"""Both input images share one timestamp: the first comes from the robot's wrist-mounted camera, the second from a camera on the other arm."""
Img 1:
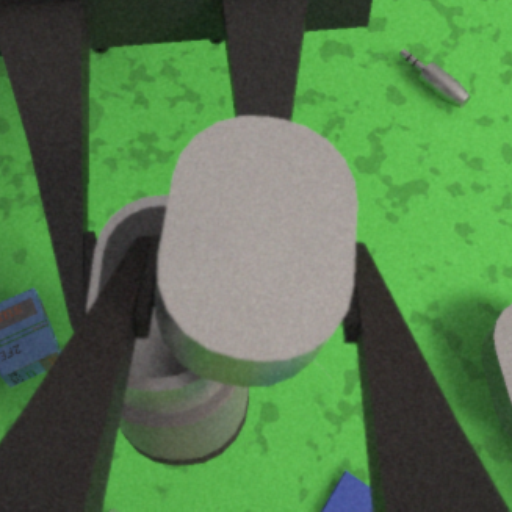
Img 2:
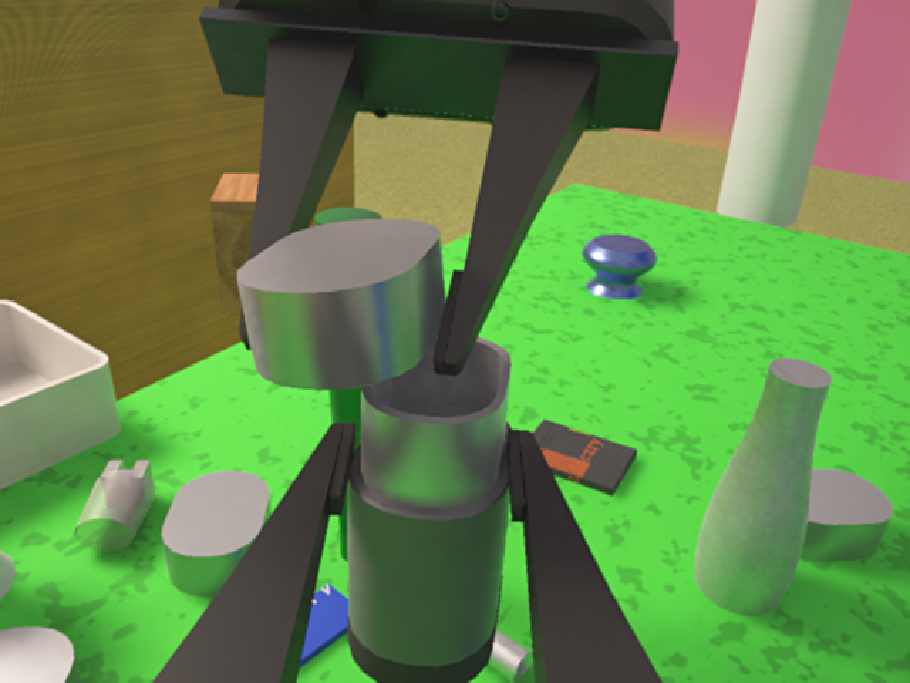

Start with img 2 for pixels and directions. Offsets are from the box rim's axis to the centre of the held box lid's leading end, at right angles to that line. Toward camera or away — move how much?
1.5 mm toward the camera.
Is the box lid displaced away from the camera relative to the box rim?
Yes
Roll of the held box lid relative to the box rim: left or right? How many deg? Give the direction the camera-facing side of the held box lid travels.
4° left
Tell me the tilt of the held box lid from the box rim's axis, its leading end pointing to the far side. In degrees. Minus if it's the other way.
-2
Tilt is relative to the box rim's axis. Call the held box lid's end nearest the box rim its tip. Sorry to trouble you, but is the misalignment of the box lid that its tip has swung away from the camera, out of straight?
No
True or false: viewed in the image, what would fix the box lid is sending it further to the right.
True
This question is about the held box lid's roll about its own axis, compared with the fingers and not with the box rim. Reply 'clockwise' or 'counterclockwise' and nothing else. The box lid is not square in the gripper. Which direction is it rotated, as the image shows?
clockwise
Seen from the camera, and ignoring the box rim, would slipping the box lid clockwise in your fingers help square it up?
No
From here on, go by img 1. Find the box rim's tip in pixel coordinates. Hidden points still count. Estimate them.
(161, 287)
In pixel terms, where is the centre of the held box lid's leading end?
(248, 266)
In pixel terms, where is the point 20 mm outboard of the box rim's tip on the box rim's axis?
(150, 247)
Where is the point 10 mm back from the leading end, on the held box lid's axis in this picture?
(255, 247)
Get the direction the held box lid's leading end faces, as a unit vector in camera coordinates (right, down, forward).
[-0.16, 0.49, 0.86]
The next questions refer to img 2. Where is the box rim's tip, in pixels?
(440, 372)
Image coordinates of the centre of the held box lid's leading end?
(356, 338)
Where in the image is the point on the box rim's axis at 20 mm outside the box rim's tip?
(445, 280)
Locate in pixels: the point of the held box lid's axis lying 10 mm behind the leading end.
(349, 291)
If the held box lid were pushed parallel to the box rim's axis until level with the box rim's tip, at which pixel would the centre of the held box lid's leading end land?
(356, 366)
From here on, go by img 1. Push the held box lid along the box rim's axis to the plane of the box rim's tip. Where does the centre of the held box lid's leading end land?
(248, 278)
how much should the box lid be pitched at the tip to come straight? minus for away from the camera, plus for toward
+2°
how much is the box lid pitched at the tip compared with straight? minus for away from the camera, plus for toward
-2°
